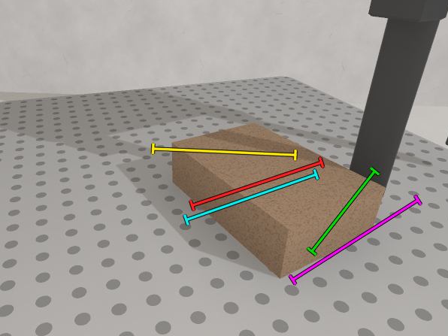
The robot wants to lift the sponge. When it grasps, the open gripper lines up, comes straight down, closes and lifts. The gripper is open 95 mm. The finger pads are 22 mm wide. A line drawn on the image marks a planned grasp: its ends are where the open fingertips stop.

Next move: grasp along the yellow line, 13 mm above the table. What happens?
It slips out as the fingers close.
